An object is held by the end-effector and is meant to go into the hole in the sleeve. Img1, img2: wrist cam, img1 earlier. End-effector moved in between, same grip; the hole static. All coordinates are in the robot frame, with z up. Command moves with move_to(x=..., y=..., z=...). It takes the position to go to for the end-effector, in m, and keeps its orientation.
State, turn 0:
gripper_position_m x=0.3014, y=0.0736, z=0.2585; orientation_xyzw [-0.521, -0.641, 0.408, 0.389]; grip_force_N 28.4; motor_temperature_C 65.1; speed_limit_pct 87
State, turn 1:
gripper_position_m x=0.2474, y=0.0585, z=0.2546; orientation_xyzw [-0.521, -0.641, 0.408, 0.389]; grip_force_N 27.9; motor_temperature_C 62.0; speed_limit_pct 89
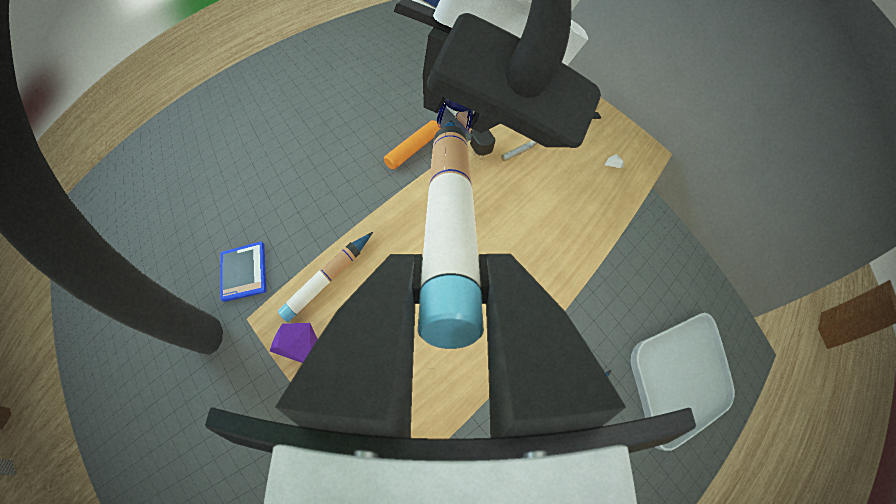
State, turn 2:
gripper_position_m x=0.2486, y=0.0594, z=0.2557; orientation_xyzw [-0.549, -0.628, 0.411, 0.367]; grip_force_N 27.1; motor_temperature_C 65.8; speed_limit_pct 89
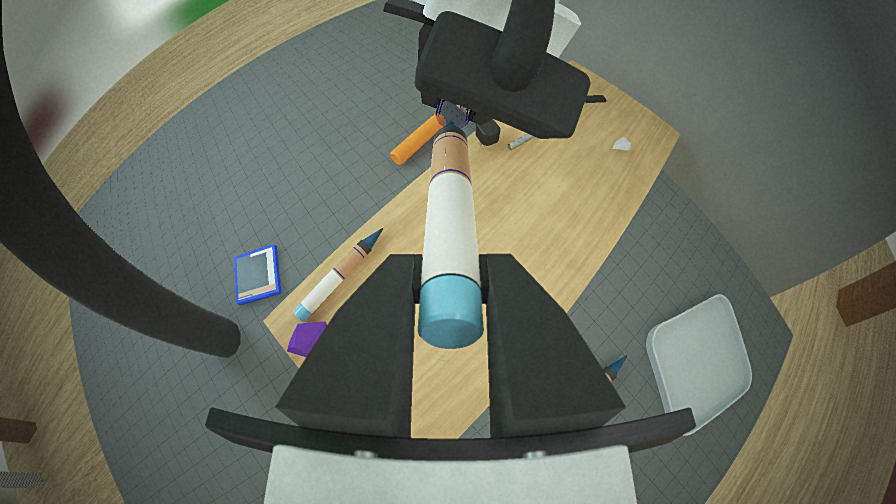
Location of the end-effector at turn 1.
x=0.2474, y=0.0585, z=0.2546
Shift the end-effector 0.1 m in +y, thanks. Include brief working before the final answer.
Now at x=0.2486, y=0.0594, z=0.2557
Move by x=0.0000, y=0.1000, z=0.0000
x: 0.2486 + 0.0000 = 0.2486
y: 0.0594 + 0.1000 = 0.1594
z: 0.2557 + 0.0000 = 0.2557
=> move_to(x=0.2486, y=0.1594, z=0.2557)
